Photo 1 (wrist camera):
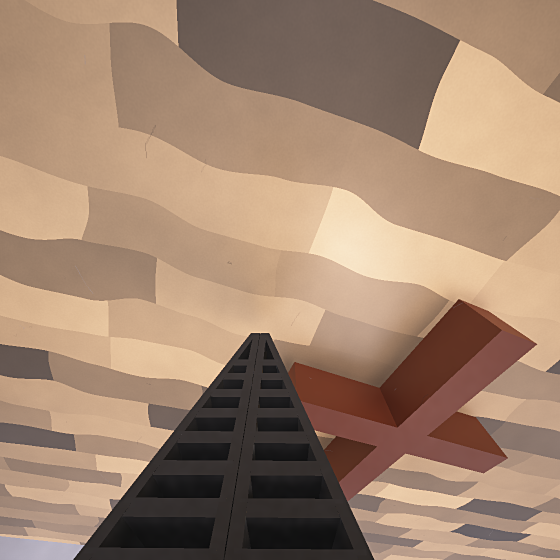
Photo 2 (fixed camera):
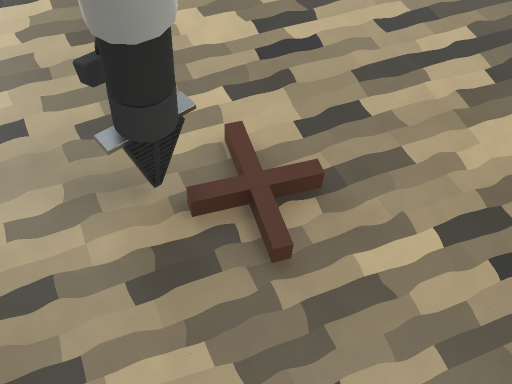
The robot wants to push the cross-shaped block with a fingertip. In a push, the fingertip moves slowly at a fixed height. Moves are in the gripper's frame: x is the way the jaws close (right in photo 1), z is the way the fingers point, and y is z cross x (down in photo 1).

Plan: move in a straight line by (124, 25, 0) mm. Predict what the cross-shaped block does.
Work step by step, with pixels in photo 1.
The push goes from (260, 343) to (498, 380).
In photo 1, it goes mostly right.
The center of mass is at (391, 419). Projected to the push's height, it's at (395, 426).
The push's line passes above the center of mass.
Pushing right, above the center of mass, turns it clockwise.
Answer: It slides, and turns clockwise by about 30° (seen from above).

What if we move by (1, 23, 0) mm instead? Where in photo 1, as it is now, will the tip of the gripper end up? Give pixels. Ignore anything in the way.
(264, 377)

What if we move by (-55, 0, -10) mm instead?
(134, 359)

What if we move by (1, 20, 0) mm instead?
(264, 372)

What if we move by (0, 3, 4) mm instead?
(261, 342)
